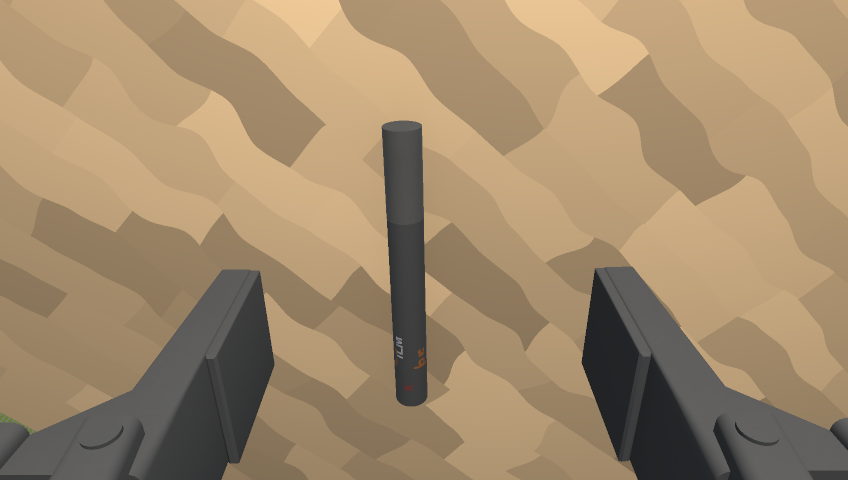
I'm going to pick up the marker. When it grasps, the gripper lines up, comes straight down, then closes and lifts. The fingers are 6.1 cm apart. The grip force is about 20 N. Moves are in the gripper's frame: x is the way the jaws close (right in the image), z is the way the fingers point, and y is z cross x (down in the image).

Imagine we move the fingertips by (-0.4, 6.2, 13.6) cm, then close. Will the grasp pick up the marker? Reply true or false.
true
